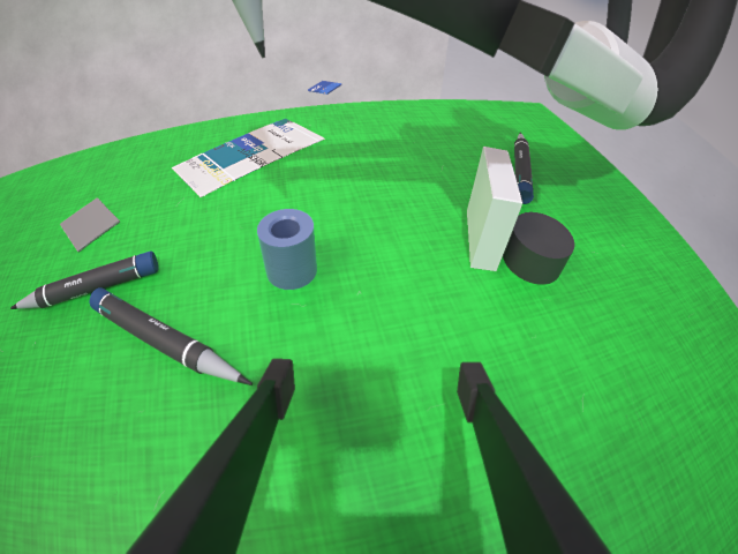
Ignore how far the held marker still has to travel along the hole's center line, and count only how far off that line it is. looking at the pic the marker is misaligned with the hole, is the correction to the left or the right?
to the right
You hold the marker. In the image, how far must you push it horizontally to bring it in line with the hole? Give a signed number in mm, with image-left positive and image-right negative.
-0.9 mm
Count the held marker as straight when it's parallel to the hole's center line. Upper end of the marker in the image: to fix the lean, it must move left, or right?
right
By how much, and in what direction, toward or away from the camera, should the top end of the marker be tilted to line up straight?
16° toward the camera
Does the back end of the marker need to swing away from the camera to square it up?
No
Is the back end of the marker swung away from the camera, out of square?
Yes
